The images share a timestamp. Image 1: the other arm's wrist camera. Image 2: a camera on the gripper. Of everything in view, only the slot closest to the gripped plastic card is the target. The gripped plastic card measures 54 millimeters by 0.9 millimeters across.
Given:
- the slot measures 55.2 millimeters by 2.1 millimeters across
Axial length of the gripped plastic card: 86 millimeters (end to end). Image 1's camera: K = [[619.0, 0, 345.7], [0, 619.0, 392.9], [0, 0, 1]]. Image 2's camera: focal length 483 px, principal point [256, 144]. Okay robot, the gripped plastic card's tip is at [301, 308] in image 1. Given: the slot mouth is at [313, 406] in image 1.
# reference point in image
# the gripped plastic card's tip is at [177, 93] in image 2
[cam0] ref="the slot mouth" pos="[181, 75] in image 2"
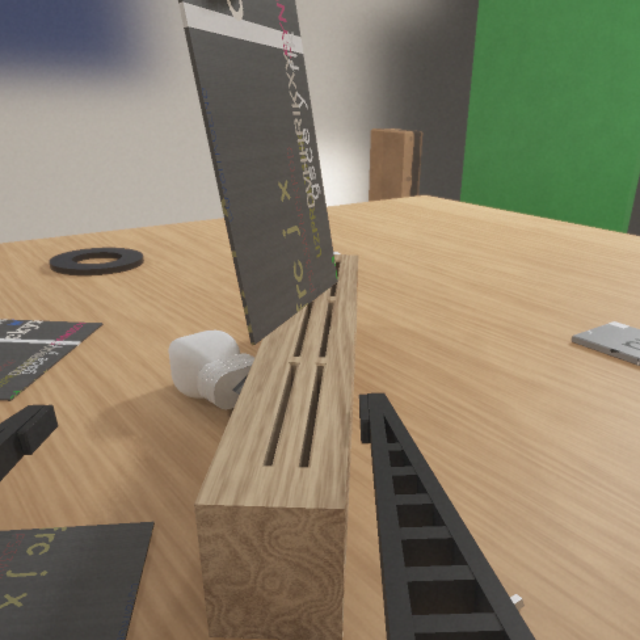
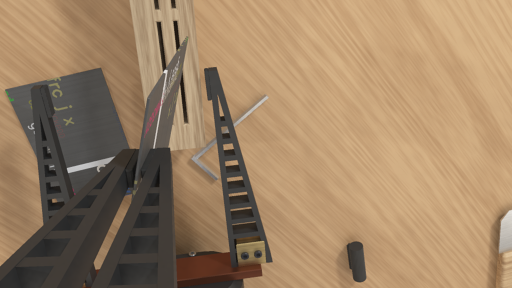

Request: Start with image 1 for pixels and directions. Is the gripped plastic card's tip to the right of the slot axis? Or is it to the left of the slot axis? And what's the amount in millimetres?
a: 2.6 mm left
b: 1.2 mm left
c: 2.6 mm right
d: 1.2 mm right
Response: a

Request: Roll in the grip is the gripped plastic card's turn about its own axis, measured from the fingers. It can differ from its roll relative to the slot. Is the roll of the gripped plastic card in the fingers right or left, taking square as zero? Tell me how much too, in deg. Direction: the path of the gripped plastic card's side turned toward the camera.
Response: 15° left

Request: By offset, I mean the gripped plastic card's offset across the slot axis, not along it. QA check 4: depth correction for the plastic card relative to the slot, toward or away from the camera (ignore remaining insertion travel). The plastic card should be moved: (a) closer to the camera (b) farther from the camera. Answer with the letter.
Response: a

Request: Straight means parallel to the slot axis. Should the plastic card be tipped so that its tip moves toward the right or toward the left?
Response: Its tip should move toward the left.

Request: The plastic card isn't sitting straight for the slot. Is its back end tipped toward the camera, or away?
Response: Away

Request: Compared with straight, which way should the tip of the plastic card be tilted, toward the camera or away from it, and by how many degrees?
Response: Away from the camera, 5°

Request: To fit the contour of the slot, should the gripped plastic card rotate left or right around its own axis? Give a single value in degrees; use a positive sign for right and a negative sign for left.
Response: 15
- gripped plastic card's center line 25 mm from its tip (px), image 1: [282, 200]
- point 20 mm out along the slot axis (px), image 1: [312, 333]
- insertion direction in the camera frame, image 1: [-0.02, 0.90, 0.44]
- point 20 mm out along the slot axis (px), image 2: [182, 89]
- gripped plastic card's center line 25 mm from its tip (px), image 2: [168, 112]
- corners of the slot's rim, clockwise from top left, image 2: [173, 21], [177, 21], [188, 123], [184, 123]
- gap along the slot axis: 26.0 mm
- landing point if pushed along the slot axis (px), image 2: [175, 74]
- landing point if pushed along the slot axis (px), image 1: [303, 405]
